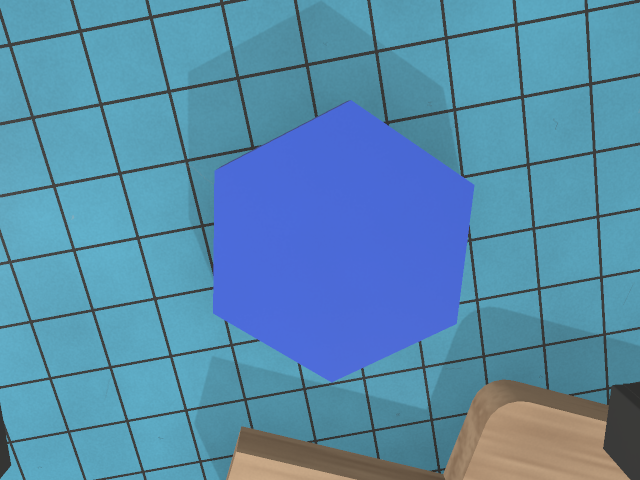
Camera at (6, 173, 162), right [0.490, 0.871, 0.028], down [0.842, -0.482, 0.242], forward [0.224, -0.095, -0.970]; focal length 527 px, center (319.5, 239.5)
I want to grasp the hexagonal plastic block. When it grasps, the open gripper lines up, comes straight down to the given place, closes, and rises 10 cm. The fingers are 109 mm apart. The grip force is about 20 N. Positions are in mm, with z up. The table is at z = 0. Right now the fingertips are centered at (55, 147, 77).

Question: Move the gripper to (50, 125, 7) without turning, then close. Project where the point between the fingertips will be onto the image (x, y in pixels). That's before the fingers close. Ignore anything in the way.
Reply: (239, 311)

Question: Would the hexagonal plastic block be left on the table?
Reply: Yes.

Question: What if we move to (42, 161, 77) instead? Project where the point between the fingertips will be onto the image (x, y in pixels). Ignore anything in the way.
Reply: (345, 331)

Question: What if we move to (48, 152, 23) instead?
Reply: (313, 280)
